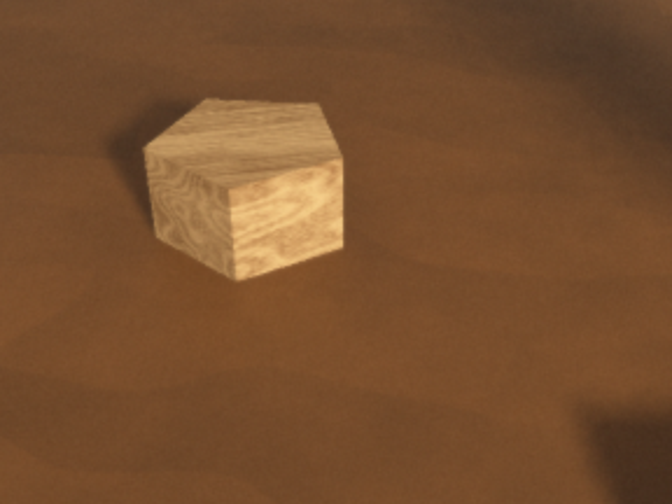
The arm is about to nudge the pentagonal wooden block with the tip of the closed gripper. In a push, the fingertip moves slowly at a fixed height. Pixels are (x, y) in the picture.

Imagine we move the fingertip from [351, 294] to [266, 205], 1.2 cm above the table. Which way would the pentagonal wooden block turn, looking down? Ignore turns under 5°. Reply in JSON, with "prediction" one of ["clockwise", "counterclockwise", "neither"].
{"prediction": "neither"}
